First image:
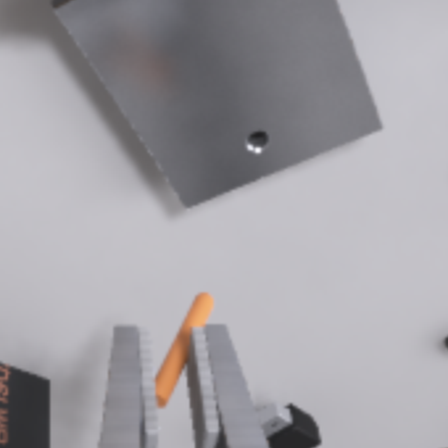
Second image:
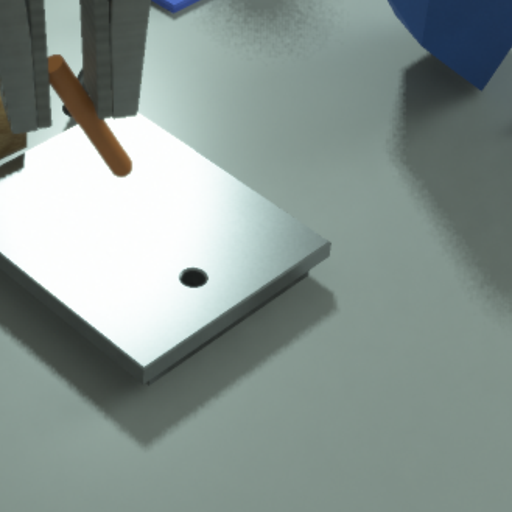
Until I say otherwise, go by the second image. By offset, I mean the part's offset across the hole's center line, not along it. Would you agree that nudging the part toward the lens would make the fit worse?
Yes
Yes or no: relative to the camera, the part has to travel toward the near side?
No
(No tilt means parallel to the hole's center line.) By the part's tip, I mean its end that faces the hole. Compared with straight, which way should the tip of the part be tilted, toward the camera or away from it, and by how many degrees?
Toward the camera, 8°
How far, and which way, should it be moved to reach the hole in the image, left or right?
13.0 mm right
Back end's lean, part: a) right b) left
b
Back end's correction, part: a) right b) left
a
